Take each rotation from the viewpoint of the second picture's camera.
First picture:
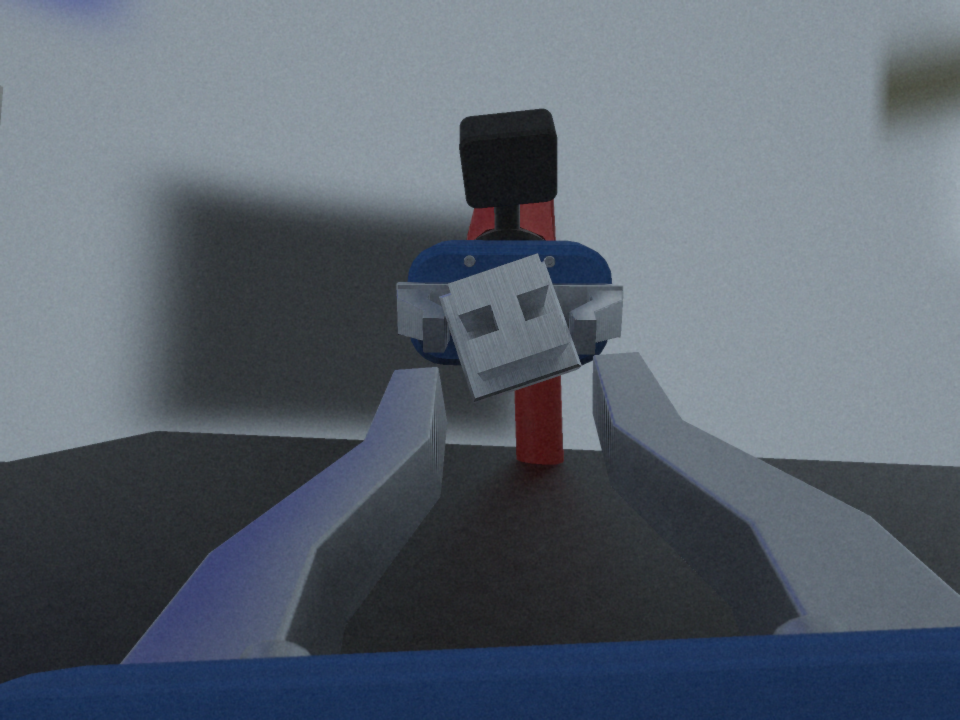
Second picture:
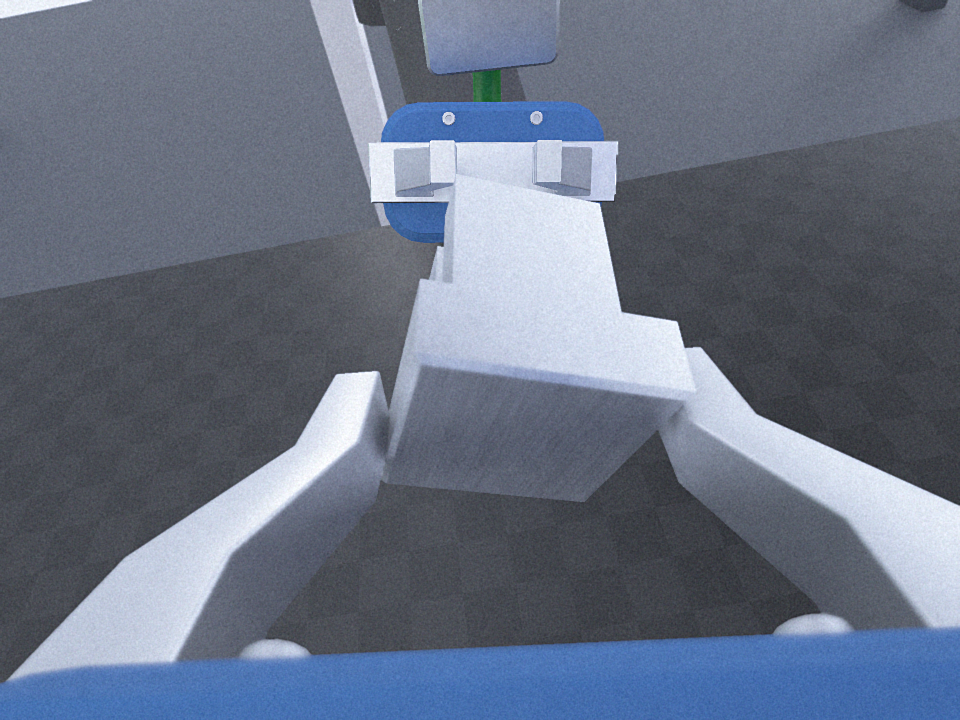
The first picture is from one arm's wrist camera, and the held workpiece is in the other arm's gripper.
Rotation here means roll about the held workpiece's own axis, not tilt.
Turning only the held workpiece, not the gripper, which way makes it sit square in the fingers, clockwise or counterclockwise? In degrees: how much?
Counterclockwise, 19 degrees
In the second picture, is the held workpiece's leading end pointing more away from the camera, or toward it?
Away
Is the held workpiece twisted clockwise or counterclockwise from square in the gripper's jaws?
Clockwise
